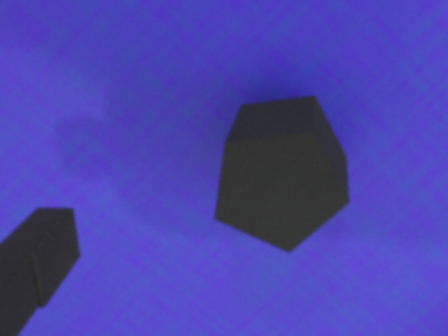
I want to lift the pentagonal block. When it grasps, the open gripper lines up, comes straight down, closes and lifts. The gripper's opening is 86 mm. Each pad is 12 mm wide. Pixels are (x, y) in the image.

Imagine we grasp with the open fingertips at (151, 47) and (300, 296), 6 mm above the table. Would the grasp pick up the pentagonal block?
No.
